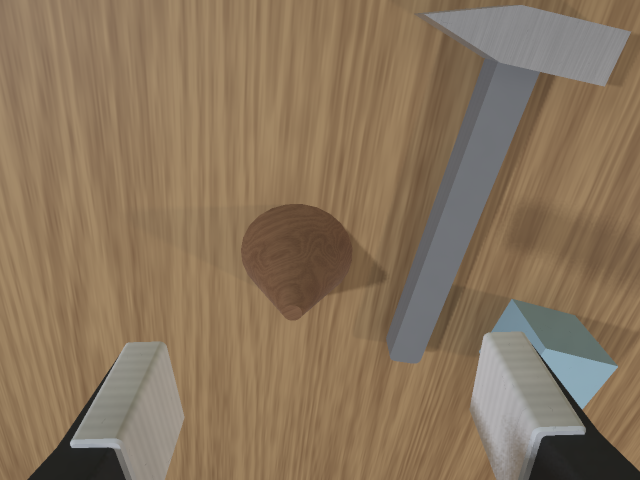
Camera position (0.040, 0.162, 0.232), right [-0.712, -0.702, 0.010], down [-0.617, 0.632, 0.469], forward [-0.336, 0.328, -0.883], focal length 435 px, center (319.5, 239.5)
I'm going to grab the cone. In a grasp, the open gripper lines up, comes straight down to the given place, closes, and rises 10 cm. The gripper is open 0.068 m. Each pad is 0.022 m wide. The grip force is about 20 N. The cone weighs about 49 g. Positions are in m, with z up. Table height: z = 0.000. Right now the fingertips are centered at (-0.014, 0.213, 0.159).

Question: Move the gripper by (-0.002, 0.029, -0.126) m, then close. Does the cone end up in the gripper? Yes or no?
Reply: No

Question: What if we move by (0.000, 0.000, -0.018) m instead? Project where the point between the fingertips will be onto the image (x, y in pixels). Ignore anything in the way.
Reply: (324, 326)

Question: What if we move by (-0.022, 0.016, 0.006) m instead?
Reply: (343, 476)
